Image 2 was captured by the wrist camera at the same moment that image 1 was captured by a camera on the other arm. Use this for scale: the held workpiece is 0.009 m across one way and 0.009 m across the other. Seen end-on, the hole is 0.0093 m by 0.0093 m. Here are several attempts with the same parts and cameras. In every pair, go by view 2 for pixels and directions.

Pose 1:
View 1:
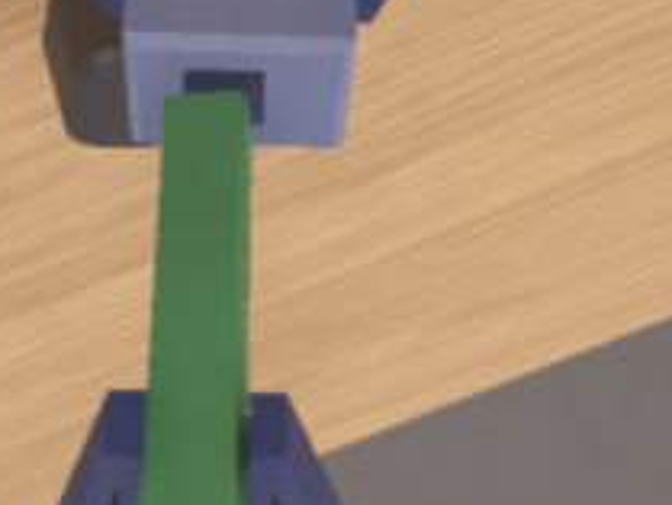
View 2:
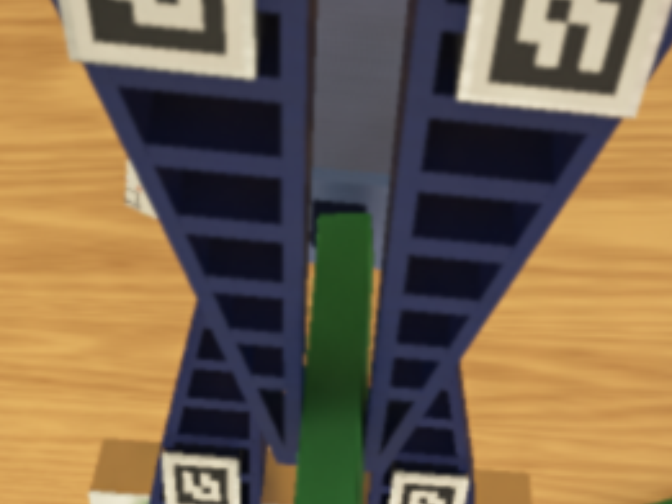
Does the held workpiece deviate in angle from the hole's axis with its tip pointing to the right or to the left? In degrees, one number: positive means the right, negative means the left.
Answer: 0
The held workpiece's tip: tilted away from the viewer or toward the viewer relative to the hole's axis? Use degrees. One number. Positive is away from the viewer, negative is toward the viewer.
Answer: 0

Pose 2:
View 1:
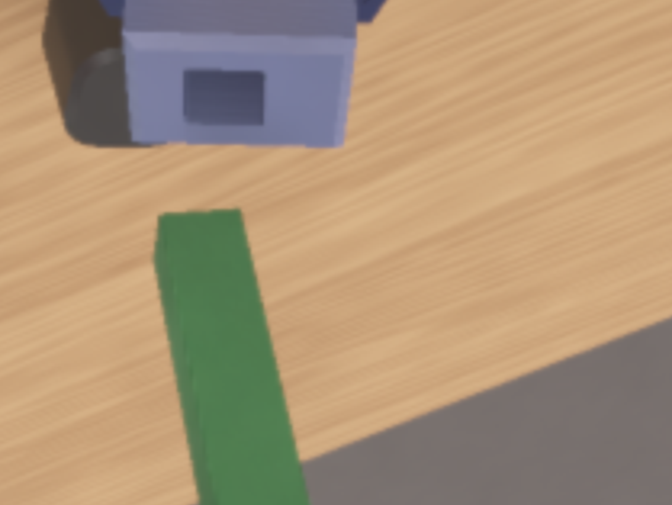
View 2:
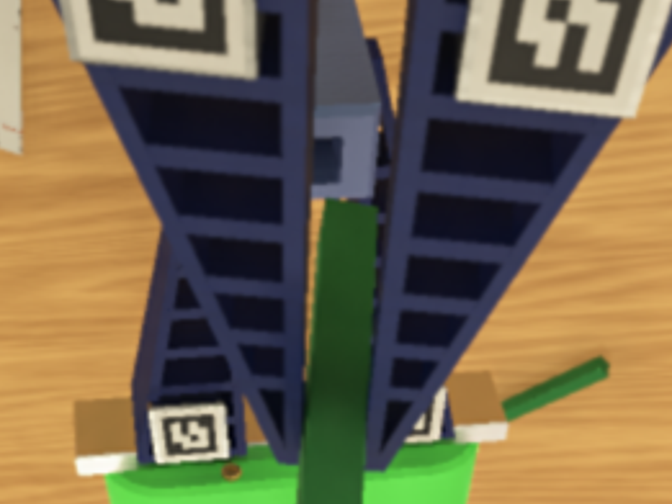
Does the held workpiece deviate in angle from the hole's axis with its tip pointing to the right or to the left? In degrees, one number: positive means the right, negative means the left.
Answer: 11
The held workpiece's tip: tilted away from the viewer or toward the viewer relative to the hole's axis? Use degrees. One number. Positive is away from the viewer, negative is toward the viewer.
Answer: 3

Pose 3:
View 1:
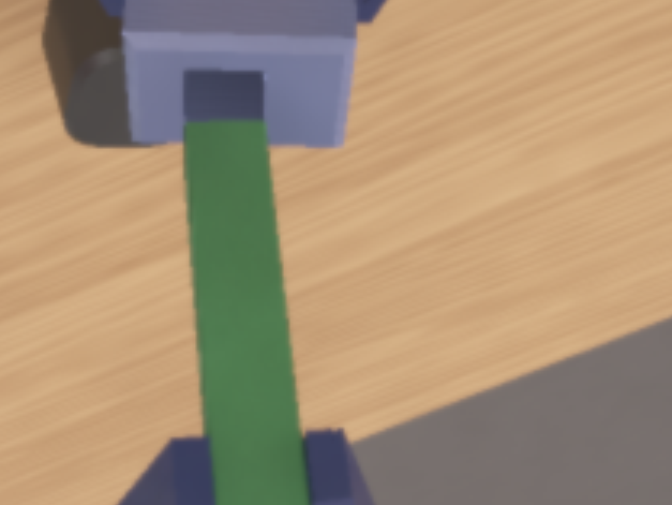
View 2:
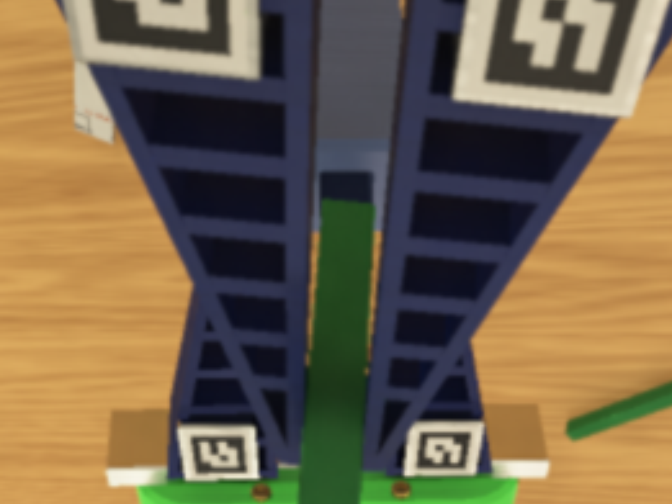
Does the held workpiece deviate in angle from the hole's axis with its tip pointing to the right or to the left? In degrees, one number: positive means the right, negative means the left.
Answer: 5
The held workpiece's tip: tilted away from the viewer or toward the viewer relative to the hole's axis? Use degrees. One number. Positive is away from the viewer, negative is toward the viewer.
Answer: 2

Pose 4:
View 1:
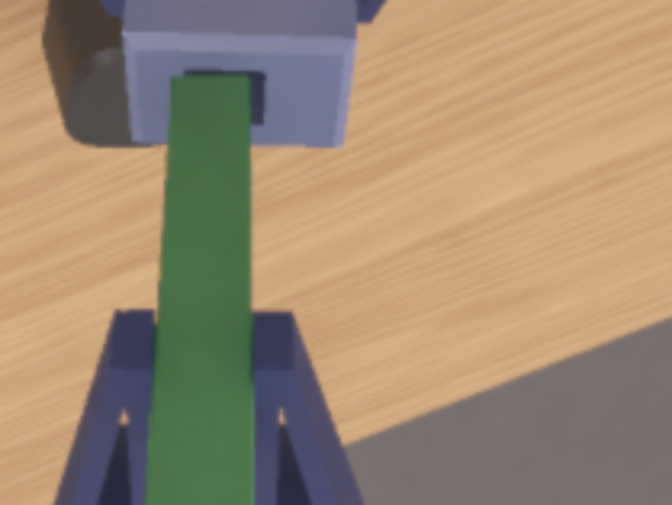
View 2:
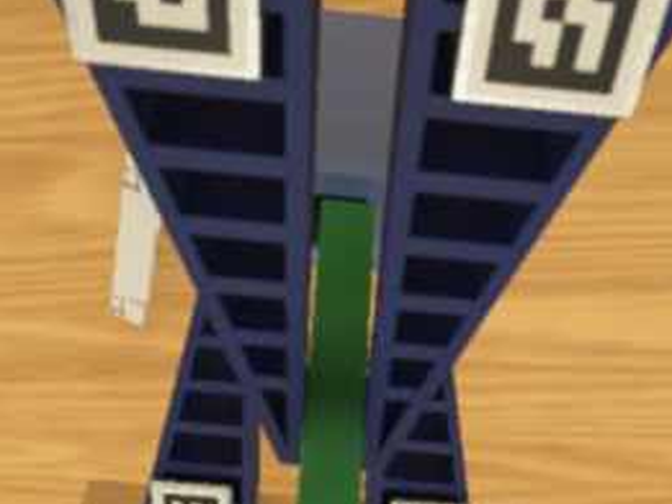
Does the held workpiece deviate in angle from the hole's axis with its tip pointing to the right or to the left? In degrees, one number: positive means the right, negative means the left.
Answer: 1
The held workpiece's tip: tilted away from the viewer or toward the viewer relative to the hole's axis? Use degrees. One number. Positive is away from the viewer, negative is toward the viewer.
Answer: -12
